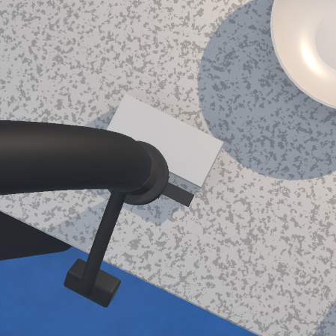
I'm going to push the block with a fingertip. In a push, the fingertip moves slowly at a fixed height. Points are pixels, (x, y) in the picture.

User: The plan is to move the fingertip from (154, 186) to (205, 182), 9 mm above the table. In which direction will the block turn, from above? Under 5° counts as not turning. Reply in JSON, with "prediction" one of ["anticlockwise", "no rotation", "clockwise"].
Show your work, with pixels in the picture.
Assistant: In the picture, it goes mostly right.
The center of mass is at (164, 141).
The push's line passes below the center of mass.
Pushing right, below the center of mass, turns it counterclockwise.
Answer: {"prediction": "anticlockwise"}
